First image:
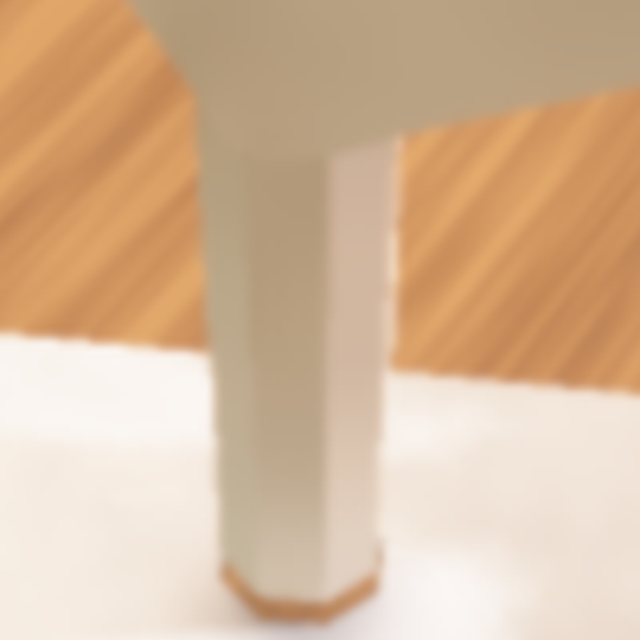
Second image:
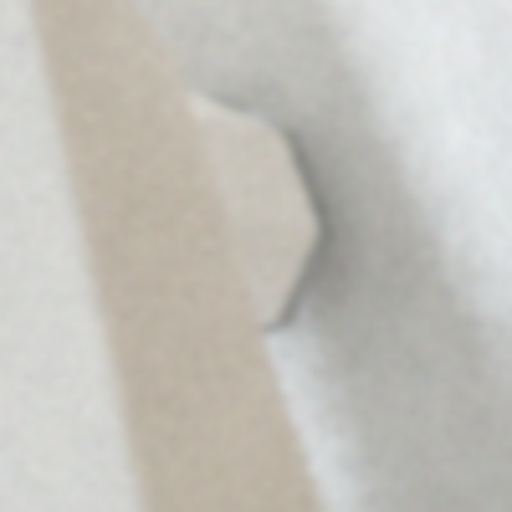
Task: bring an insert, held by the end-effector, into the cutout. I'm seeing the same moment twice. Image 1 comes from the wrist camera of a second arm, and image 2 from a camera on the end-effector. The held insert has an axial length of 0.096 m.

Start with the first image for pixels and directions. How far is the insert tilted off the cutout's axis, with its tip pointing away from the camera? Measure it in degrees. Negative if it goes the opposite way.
0
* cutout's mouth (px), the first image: (302, 559)
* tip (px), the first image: (302, 537)
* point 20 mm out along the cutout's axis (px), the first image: (302, 396)
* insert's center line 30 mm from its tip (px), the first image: (301, 273)
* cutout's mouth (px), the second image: (201, 222)
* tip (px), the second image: (186, 220)
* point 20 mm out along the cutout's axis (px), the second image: (97, 213)
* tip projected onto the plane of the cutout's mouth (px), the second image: (200, 221)
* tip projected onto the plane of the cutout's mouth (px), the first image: (301, 559)
